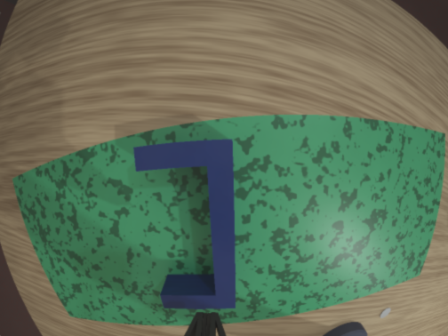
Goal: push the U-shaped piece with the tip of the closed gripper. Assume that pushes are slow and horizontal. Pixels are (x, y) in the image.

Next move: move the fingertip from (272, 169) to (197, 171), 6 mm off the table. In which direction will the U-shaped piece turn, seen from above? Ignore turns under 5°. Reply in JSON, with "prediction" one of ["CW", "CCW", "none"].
{"prediction": "CCW"}
